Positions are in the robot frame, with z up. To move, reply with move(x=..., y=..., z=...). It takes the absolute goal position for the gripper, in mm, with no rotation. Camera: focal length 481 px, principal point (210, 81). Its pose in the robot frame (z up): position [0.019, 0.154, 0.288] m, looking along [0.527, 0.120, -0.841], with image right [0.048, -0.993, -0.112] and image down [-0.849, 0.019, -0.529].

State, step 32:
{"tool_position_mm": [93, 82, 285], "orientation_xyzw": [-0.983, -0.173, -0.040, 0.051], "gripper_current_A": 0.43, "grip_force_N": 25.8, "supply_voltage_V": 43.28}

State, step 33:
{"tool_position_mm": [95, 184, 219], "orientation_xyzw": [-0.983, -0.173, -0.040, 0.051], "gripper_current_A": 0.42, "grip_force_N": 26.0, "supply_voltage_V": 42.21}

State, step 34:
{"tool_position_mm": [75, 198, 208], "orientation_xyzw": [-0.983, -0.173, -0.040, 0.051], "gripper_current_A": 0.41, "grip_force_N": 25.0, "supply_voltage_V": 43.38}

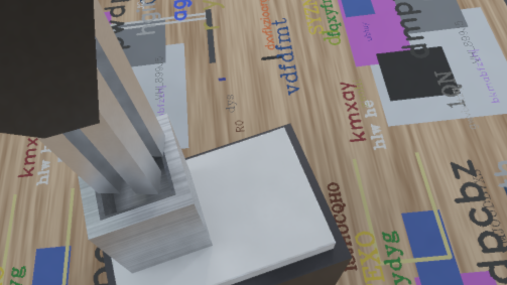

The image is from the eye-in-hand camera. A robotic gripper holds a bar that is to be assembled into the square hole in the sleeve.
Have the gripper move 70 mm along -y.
move(x=75, y=128, z=208)

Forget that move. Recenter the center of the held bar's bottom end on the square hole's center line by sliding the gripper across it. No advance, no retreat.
move(x=72, y=198, z=208)
